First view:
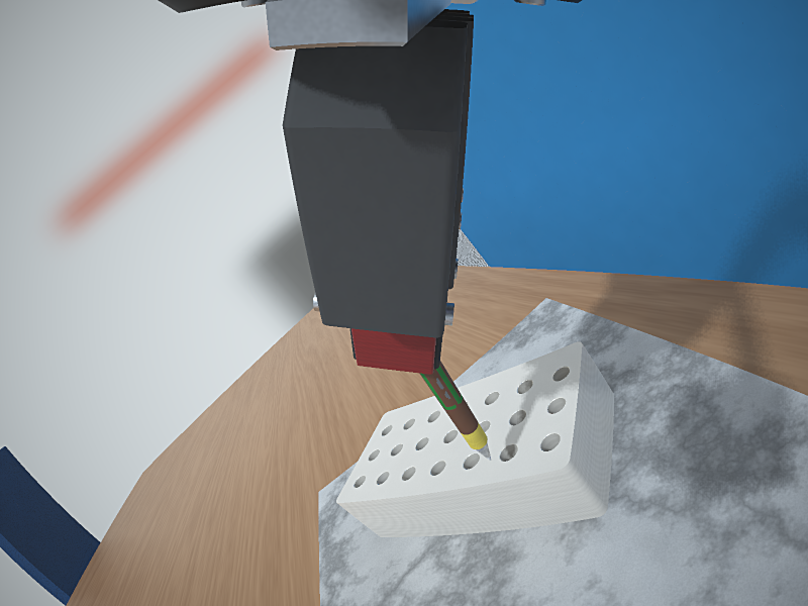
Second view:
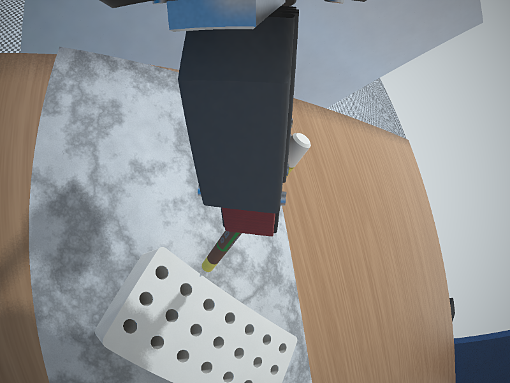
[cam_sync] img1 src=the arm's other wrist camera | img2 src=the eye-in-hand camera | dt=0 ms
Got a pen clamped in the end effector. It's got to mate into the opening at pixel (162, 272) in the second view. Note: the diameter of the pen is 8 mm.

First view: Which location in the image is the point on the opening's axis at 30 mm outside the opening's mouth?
(514, 397)
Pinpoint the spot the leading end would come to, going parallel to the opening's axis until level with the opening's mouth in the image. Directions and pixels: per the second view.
(193, 276)
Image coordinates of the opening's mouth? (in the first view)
(550, 441)
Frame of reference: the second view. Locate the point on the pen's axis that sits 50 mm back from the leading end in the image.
(225, 242)
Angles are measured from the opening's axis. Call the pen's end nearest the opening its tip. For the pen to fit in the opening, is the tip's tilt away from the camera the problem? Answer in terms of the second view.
Yes
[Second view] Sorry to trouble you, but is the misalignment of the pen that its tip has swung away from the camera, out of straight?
Yes
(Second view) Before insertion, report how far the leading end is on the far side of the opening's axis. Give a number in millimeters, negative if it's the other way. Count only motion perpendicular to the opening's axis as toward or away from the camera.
24.2
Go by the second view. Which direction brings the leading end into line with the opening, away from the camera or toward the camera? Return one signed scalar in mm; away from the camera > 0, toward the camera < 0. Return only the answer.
-24.2
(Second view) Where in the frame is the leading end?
(200, 276)
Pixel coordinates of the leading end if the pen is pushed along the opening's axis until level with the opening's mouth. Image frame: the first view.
(502, 472)
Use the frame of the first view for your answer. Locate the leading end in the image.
(490, 459)
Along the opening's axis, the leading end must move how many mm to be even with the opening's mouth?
9.9 mm
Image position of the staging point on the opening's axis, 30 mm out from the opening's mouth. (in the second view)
(179, 270)
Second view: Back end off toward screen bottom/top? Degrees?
Toward screen top, 20°
